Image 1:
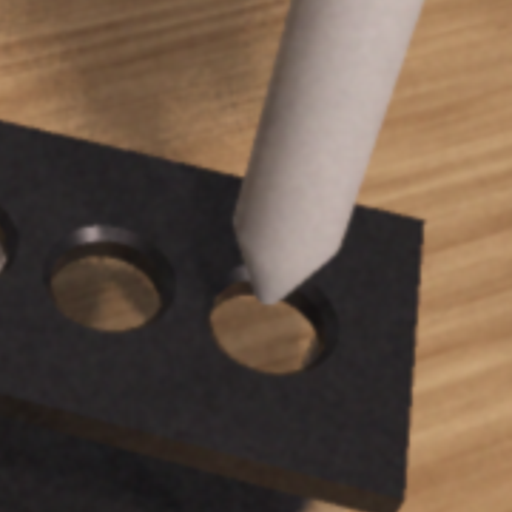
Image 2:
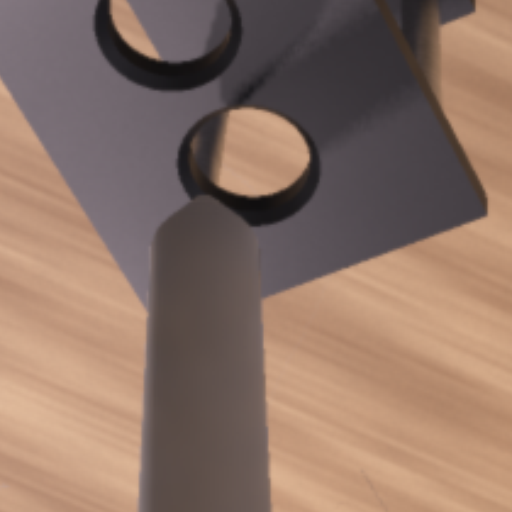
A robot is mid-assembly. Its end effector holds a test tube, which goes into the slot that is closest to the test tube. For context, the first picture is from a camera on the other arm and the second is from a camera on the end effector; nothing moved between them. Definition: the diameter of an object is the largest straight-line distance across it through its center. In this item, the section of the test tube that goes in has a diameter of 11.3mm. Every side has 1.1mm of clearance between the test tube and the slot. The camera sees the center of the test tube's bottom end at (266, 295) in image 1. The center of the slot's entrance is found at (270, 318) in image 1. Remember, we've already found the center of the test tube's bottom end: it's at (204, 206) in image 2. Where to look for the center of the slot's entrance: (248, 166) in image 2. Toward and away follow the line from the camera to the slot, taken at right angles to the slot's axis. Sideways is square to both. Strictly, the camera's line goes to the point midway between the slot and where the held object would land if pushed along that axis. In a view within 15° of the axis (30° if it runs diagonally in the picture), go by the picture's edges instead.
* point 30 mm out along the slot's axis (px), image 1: (340, 139)
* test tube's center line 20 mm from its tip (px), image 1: (308, 156)
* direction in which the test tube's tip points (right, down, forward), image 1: [-0.04, 0.73, 0.68]
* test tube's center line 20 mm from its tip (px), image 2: (204, 303)
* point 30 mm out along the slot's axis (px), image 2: (228, 329)
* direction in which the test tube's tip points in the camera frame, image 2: [0.00, -0.42, 0.91]
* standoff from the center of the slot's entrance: 8.3 mm
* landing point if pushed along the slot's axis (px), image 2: (211, 165)
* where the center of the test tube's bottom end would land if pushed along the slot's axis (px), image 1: (250, 338)
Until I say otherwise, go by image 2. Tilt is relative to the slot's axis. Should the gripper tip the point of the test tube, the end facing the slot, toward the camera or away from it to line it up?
Toward the camera
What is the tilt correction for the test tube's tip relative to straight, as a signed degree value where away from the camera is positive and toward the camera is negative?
-5°
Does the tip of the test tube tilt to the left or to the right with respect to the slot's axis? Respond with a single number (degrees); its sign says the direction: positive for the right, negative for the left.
-4
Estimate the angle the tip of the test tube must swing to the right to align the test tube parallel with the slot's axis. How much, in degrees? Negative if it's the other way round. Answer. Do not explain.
4
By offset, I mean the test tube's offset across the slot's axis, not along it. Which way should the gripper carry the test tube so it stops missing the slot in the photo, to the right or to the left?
It should carry it to the right.
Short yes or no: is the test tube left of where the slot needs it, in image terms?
Yes
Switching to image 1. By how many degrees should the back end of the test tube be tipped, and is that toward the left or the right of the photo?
3°, toward the right.
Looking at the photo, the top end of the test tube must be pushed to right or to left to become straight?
right
